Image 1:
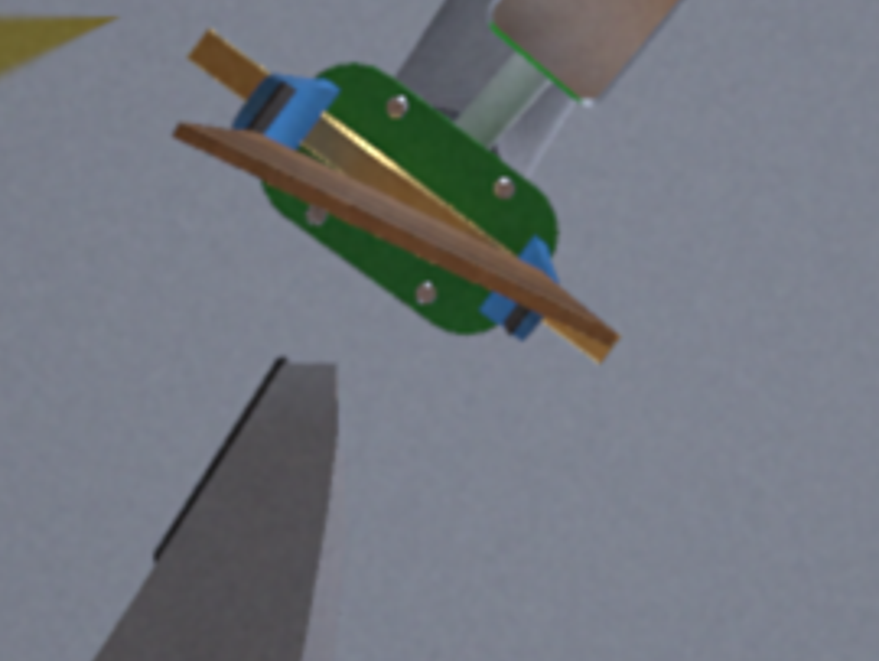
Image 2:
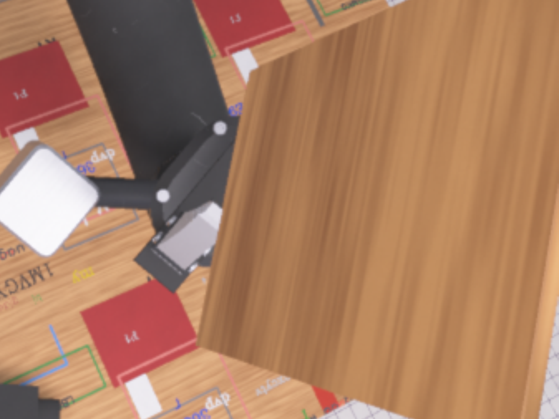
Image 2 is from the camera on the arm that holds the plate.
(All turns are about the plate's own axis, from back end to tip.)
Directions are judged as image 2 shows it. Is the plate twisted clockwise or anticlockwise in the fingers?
Clockwise

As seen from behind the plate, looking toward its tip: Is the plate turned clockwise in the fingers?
Yes
